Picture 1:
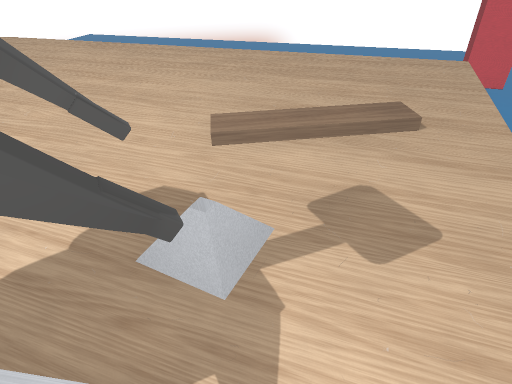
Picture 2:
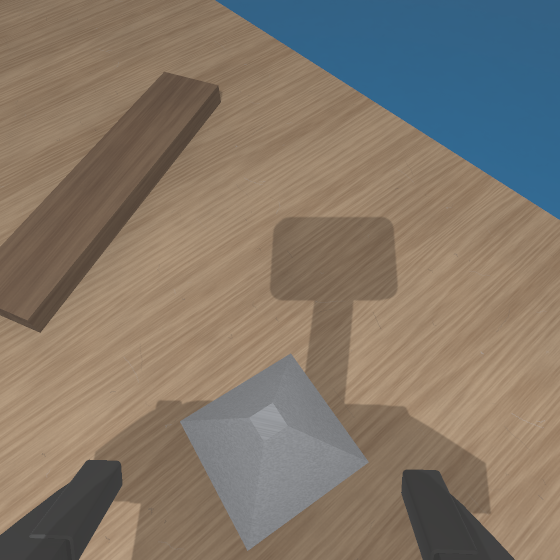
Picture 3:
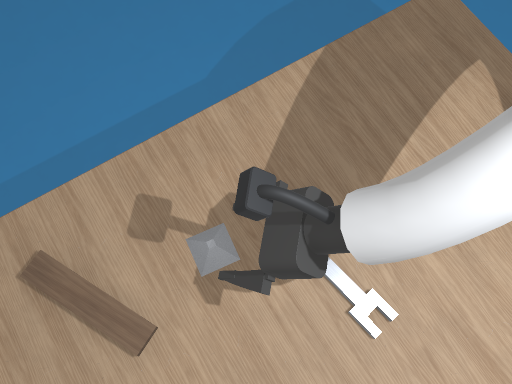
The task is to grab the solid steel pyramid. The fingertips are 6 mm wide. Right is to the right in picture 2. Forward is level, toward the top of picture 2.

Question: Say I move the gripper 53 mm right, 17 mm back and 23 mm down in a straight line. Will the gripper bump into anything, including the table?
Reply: No
